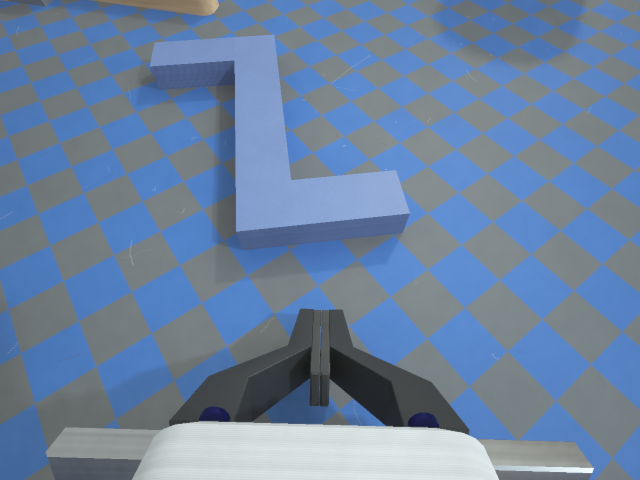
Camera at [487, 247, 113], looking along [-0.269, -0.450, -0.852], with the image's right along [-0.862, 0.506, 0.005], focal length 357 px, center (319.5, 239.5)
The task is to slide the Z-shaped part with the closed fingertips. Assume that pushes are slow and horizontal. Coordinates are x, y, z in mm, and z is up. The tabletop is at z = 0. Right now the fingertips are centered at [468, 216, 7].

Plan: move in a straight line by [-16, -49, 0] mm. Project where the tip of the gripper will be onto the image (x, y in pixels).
[291, 195]

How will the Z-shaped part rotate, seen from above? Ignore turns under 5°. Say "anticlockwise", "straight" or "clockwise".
straight
